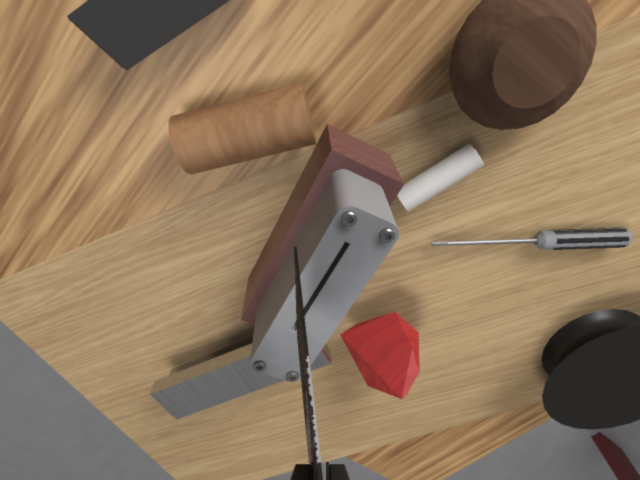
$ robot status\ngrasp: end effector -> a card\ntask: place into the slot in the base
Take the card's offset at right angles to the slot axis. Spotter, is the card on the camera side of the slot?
Yes
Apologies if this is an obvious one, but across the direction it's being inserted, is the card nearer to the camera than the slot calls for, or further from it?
nearer
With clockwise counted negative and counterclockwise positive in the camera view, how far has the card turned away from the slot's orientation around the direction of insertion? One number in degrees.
+27°
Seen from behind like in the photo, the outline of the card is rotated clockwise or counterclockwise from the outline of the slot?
counterclockwise
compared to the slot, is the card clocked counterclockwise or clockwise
counterclockwise
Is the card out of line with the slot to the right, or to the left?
left
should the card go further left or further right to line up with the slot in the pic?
further right
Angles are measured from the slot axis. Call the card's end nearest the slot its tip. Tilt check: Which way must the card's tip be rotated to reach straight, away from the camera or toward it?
The tip must be rotated 12° away from the camera.
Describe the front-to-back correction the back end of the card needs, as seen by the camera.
Leaning toward the camera
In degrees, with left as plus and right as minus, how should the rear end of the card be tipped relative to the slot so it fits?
+5°
